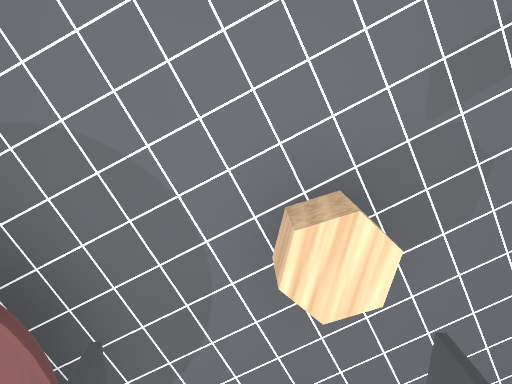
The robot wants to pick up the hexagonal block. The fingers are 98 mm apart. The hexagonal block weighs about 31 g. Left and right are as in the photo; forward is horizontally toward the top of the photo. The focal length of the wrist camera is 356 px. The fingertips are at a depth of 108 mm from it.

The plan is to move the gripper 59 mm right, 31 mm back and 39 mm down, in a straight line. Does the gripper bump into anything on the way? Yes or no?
No

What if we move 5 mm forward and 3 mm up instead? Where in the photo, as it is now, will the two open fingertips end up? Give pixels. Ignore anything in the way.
(101, 365) and (435, 355)

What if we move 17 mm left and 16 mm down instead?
(72, 338) and (359, 330)
